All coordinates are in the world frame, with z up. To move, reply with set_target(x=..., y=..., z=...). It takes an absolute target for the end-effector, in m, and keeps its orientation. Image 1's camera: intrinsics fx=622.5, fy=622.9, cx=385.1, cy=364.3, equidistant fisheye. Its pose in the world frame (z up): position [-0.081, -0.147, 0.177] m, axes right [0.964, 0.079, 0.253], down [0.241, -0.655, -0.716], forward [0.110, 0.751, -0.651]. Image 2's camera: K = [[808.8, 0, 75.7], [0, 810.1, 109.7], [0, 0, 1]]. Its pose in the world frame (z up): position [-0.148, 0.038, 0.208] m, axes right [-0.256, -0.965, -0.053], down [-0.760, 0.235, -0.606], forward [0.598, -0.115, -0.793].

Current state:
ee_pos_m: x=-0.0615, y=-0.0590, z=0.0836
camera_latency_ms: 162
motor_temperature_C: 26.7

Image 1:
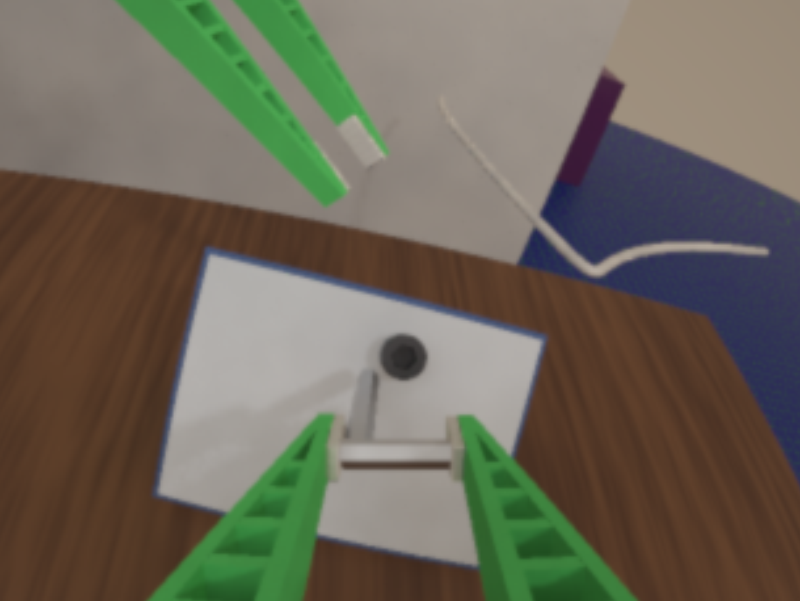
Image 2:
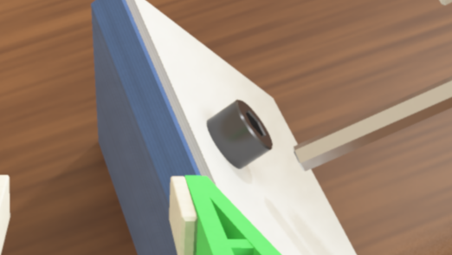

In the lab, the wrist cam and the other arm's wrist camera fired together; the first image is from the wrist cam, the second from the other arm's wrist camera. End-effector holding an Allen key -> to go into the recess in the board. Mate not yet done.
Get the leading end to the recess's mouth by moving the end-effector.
set_target(x=-0.0531, y=-0.0525, z=0.0880)
